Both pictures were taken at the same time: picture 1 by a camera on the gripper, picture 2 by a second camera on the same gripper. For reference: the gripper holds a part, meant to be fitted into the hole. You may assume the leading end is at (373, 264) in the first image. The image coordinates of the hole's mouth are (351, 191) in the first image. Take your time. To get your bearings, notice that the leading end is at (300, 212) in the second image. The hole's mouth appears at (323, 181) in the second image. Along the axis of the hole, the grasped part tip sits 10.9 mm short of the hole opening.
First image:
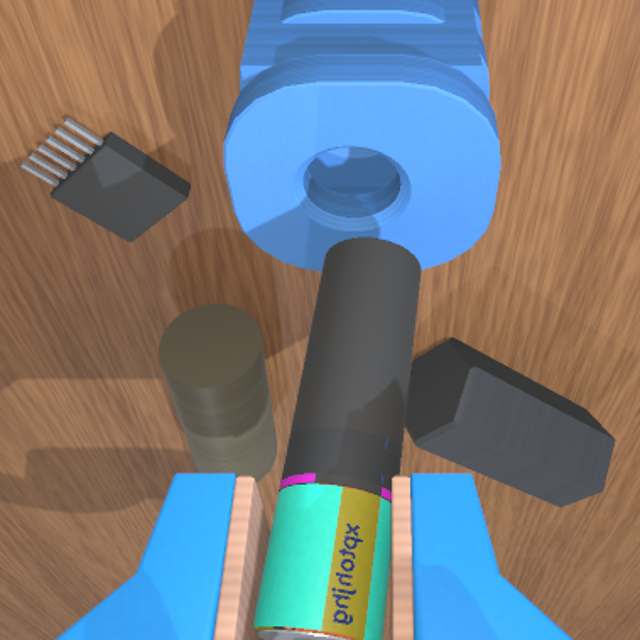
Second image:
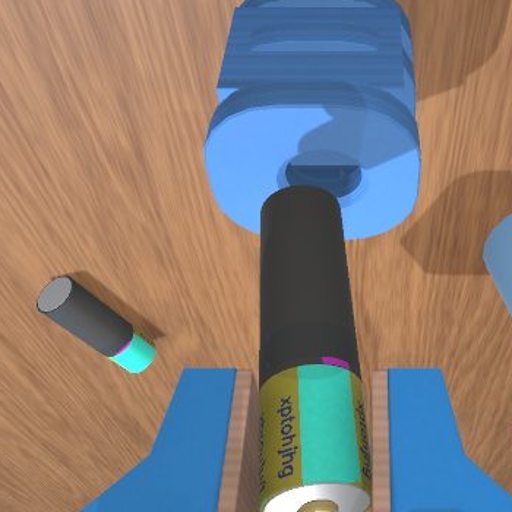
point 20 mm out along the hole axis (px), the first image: (347, 295)
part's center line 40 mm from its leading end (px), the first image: (330, 547)
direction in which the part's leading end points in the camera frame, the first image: [0.12, -0.81, 0.57]
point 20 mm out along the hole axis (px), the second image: (318, 269)
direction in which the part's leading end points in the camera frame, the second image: [-0.12, -0.67, 0.74]
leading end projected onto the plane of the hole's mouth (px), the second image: (304, 166)
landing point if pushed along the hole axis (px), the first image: (373, 210)
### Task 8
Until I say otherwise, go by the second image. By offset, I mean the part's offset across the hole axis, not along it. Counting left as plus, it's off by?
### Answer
3.8 mm
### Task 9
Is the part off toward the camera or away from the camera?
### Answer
toward the camera
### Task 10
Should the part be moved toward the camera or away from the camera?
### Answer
away from the camera
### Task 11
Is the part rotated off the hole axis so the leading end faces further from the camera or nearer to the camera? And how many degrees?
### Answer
further, 7°
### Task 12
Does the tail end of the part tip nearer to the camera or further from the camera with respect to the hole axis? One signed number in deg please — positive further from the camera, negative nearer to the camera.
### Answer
-7
